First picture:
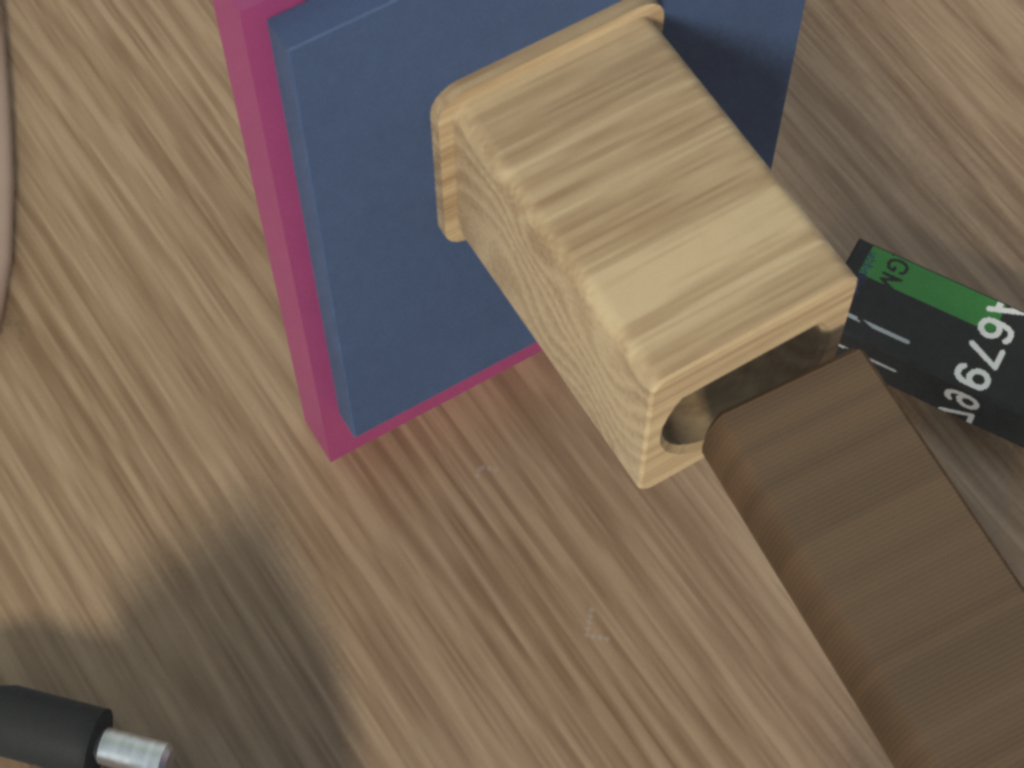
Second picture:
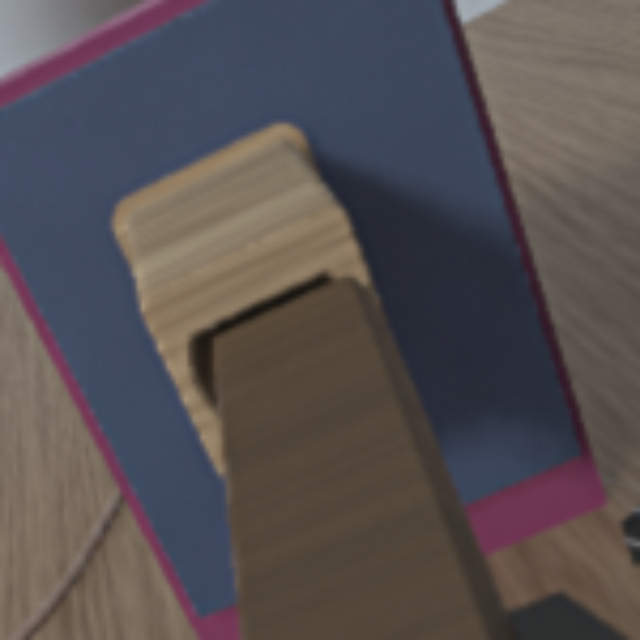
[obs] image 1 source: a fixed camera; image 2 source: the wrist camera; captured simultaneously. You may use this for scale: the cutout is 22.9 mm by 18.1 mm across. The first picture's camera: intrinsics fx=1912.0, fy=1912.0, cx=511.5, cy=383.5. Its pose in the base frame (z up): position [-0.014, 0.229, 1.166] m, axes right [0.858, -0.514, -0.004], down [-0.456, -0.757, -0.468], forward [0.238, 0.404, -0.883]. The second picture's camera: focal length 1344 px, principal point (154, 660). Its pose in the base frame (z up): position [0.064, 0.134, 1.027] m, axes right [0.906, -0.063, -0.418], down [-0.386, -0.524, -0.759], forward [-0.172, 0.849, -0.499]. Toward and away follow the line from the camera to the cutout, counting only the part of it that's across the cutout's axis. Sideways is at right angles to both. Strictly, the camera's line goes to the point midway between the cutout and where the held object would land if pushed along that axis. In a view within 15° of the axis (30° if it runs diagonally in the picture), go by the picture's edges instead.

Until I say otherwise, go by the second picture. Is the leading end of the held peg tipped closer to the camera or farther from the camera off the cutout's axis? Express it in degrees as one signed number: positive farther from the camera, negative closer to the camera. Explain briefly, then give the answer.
Leading end at (299, 347)
50 mm back along its center line: (345, 529)
If it were straight, that would be at (378, 513)
The difference has a component of 1.8 px farther from the camera
At about 8.9 px/mm, that's 1.8 / 8.9 = 0.2 mm
Its back end leans asin(0.2 / 50) = 0° that way
Final answer: 0
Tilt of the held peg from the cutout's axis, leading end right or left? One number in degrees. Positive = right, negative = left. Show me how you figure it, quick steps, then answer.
Leading end at (299, 347)
50 mm back along its center line: (345, 529)
If it were straight, that would be at (378, 513)
The difference has a component of 36.9 px left
At about 10.29 px/mm, that's 36.9 / 10.29 = 3.6 mm
Its back end leans asin(3.6 / 50) = 4° that way, so its leading end points right
Final answer: 4
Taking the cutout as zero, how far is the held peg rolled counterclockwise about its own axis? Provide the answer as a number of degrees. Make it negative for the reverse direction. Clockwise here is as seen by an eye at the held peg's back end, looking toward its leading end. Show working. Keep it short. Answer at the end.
Across its leading end, its midline runs from (225, 381) to (376, 313)
Matched to the cutout, that would run from (225, 380) to (376, 314)
So it's rolled about 1° counterclockwise
Final answer: 1
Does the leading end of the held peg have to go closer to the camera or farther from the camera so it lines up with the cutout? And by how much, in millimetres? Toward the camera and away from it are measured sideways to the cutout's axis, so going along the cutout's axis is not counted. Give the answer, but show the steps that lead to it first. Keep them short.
The second picture: leading end at (299, 347), cutout at (279, 350)
The first picture: leading end at (782, 401), cutout at (745, 389)
Let g be the gap along the axis, d the offset away from the second picture's camera, and s the offset to the right in the second picture
s ≈ 2.5 mm
In the second picture it looks 0.8 mm out along the axis: 0.35 g + 0.94 d - 0.02 s = 0.8
In the first picture it looks 3.8 mm out along the axis: 0.94 g + 0.32 d + 0.11 s = 3.8
Solving: g = 3.9 mm, d = -0.6 mm
Final answer: 0.6 mm farther
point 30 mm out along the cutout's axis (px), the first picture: (894, 588)
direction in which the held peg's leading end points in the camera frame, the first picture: [-0.45, -0.79, 0.41]
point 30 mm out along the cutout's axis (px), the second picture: (316, 436)
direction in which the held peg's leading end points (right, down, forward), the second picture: [0.00, -0.55, 0.83]
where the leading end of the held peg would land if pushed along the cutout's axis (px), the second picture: (295, 338)
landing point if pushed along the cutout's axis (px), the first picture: (763, 377)
